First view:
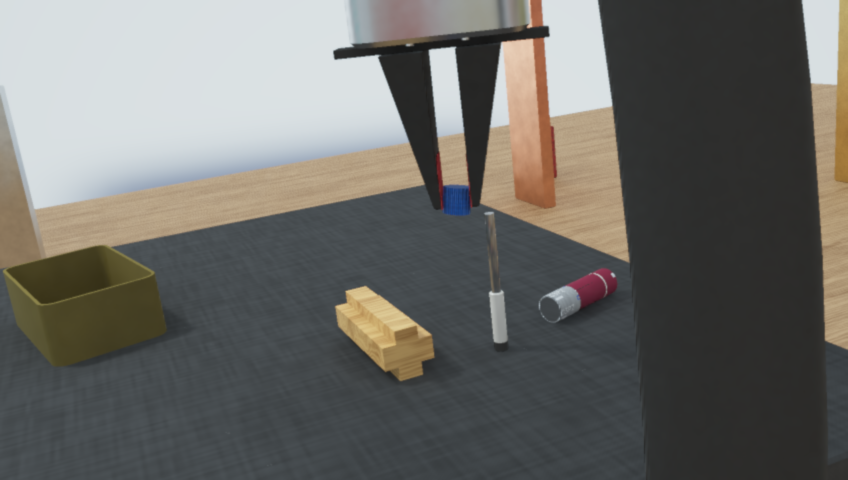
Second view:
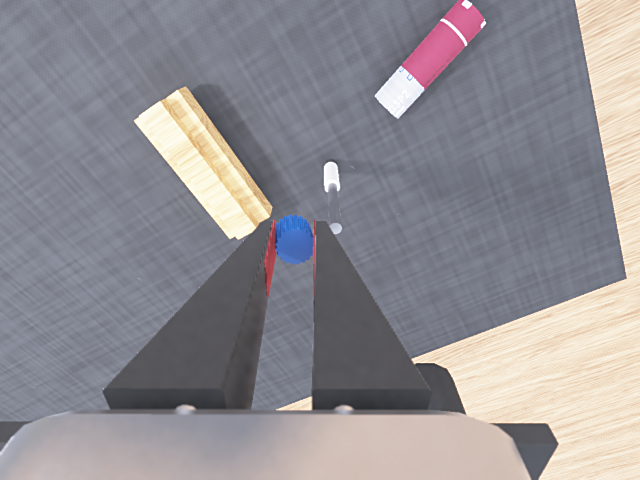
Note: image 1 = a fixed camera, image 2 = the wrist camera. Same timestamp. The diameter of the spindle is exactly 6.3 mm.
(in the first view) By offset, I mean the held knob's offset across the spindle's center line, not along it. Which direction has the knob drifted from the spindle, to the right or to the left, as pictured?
It has drifted to the left.
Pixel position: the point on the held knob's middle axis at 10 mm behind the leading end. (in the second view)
(294, 240)
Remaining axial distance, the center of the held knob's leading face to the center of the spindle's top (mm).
2 mm
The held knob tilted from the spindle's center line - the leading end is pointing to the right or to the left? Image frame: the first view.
Left
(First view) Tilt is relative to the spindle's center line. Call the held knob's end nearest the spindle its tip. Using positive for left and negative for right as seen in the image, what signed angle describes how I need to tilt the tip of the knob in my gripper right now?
-9°
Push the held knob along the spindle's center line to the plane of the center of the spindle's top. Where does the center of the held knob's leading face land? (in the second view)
(292, 229)
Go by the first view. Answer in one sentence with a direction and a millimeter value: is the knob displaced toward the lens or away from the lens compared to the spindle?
It is displaced 1 mm away from the lens.
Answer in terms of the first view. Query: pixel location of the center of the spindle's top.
(489, 213)
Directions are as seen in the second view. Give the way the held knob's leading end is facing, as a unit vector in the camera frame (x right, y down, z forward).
[-0.15, -0.41, 0.90]
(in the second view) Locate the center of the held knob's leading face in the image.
(292, 231)
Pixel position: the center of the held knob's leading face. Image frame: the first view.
(456, 212)
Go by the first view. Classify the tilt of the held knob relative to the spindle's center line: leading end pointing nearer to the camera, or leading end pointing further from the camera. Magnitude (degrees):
Nearer, 4°
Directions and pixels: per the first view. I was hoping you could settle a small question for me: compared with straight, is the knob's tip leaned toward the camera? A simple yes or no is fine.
Yes
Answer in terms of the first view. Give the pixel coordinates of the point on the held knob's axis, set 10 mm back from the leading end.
(457, 198)
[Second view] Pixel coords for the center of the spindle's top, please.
(335, 228)
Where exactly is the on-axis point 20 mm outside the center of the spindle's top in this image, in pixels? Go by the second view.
(337, 248)
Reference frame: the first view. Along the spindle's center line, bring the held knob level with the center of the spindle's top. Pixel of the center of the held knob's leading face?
(456, 216)
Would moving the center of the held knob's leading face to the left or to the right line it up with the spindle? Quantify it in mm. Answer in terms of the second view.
Right, 21 mm
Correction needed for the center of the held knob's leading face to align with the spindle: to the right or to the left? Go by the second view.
Right
